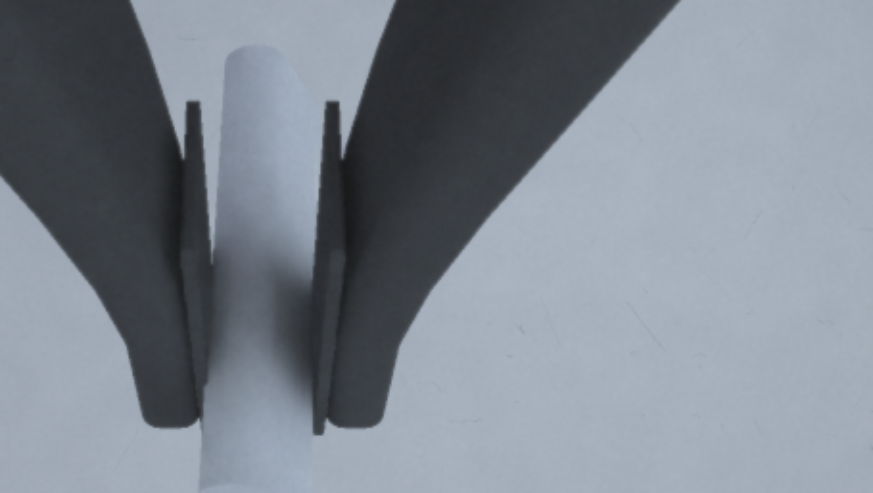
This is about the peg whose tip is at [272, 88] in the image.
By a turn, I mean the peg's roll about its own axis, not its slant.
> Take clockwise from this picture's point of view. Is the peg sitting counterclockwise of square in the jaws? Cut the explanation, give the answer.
yes

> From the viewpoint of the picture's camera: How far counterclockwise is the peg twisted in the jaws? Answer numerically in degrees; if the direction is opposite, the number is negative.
24

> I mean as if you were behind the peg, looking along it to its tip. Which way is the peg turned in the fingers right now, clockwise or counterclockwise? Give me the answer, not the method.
counterclockwise

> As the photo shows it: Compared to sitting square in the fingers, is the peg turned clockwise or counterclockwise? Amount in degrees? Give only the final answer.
24 degrees counterclockwise
